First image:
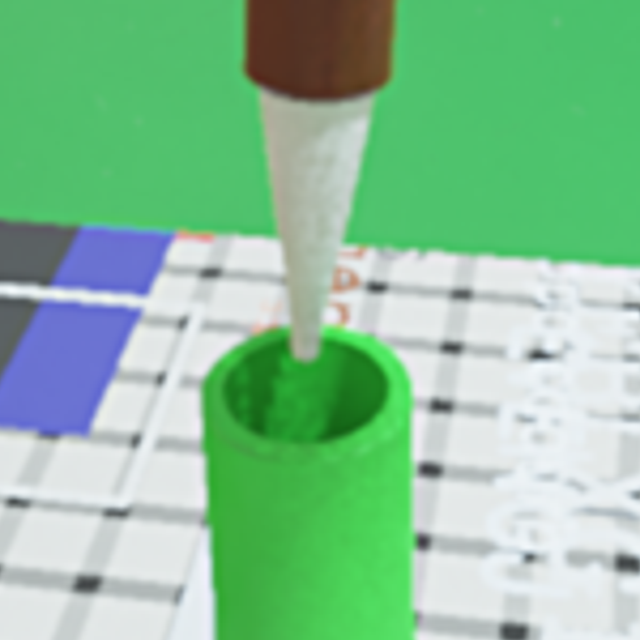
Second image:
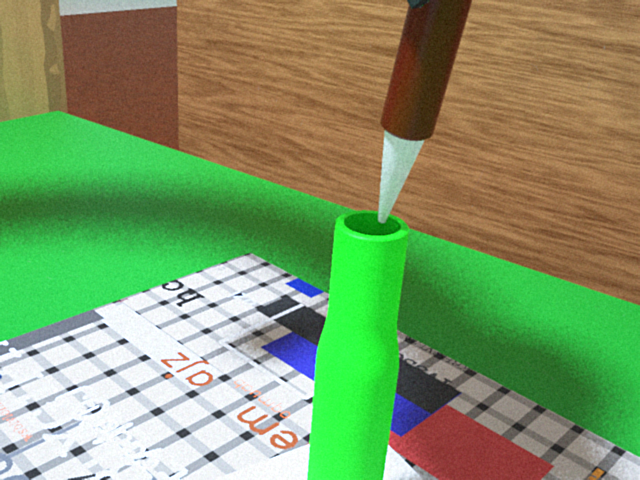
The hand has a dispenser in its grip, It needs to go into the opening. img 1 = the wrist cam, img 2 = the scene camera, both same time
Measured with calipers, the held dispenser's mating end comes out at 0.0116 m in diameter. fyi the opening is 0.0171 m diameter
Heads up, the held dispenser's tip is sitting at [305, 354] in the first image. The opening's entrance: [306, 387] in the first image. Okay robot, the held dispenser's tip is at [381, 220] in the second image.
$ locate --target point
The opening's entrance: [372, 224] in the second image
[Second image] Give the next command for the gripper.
Tilt the dispenser's upper end 7° to the left and 8° further from the camera, pivoting on its tip. Shift the dispenser 2.7 mm to the left. Then guide it straight in.
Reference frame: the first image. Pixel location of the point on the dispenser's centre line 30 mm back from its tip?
[317, 77]
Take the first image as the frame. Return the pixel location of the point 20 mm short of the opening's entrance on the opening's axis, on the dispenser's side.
[301, 222]
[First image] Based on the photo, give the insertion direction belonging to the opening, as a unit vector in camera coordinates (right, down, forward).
[0.01, 0.90, 0.43]
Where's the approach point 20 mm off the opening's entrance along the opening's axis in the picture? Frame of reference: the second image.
[379, 160]
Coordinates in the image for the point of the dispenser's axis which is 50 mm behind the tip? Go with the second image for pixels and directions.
[425, 58]
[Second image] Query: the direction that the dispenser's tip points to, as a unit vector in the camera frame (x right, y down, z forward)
[-0.18, 0.82, 0.54]
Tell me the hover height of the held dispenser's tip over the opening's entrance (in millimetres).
1.9 mm
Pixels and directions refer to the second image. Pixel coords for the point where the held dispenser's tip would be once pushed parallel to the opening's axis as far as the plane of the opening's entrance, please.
[380, 226]
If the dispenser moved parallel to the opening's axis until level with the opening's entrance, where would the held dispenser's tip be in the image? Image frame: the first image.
[305, 369]
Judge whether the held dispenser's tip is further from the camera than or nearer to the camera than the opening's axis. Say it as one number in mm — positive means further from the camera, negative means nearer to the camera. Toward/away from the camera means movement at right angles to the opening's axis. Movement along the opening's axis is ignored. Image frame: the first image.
2.9
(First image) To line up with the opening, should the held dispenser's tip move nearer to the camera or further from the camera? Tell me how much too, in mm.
nearer, 2.9 mm
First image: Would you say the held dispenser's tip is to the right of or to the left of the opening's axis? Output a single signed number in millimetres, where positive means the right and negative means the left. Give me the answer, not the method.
0.0
